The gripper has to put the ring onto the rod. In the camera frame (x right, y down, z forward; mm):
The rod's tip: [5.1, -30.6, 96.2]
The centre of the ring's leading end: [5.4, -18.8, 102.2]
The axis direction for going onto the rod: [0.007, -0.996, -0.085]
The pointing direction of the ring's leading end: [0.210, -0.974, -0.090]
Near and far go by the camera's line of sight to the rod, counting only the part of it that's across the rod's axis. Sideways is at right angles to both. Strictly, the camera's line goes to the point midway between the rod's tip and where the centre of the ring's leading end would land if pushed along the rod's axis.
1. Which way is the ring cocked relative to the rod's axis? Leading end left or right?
right
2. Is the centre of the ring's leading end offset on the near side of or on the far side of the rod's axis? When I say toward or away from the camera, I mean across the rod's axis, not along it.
far side
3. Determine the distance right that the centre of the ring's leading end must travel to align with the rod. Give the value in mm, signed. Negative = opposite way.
-0.1
